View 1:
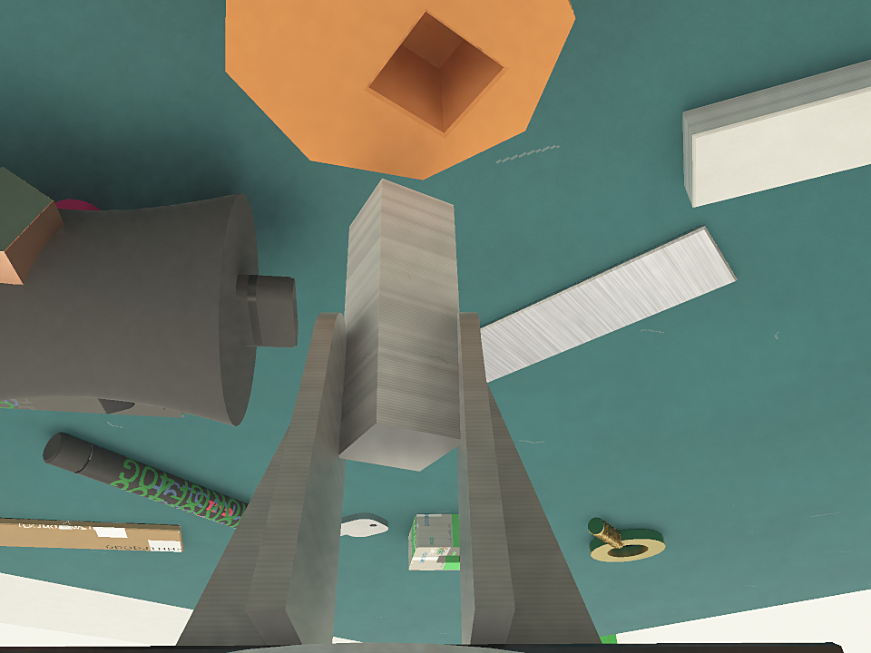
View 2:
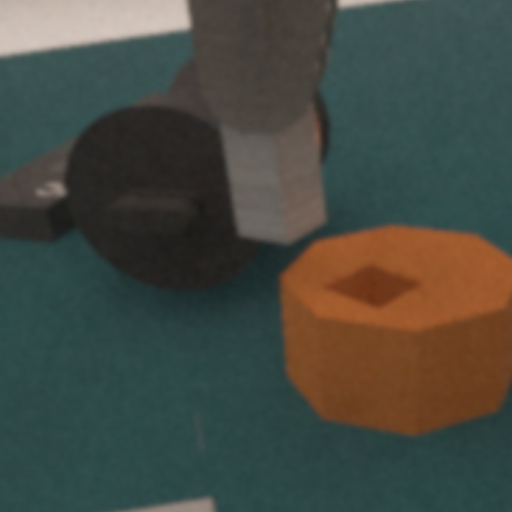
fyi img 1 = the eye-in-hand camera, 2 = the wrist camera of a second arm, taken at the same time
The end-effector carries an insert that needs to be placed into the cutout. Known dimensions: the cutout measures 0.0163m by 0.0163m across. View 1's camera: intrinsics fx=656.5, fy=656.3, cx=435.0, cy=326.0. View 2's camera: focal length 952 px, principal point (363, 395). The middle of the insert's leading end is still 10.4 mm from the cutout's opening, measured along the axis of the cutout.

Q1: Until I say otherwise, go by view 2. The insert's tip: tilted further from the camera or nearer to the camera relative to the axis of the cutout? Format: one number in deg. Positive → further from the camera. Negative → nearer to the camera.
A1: -1
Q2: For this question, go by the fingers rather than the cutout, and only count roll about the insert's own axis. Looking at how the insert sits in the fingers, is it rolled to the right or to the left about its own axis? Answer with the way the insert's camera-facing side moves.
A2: Left
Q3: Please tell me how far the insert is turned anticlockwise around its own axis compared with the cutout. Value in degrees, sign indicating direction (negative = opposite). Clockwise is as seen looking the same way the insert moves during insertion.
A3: +8
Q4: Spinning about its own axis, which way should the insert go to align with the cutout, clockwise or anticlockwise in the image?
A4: It should go clockwise.
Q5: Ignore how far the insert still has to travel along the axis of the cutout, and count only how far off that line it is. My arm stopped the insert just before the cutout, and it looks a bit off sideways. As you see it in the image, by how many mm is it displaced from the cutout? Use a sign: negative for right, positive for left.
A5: +20.2 mm
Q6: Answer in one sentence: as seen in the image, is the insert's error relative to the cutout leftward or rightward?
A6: Its error is leftward.
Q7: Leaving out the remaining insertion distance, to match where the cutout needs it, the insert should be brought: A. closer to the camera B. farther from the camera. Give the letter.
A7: A
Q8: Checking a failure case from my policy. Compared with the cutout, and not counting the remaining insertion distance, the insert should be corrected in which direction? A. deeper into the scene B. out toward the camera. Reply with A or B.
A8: B
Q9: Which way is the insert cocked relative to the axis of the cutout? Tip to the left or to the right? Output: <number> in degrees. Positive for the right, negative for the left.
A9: +4
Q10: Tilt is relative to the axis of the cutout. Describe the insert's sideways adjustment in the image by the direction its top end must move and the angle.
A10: Right, 4°
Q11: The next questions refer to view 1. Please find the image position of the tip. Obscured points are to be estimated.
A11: (400, 216)
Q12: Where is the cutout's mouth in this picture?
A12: (435, 79)
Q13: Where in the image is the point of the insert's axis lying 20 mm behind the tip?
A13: (400, 306)
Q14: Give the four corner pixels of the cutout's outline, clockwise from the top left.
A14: (425, 13), (504, 69), (444, 135), (368, 89)
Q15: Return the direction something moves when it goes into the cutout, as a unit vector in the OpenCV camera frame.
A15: [-0.04, -0.81, 0.59]
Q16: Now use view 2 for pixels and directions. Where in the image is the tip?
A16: (282, 228)
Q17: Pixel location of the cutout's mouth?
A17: (374, 284)
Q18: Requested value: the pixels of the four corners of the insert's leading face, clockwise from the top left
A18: (238, 235), (277, 213), (326, 221), (288, 244)
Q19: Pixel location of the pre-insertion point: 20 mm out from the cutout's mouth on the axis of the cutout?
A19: (372, 200)
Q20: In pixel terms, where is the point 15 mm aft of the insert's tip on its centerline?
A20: (273, 164)
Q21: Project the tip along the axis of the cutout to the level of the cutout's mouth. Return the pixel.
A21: (285, 269)
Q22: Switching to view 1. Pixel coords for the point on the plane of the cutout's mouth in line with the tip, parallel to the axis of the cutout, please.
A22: (399, 177)
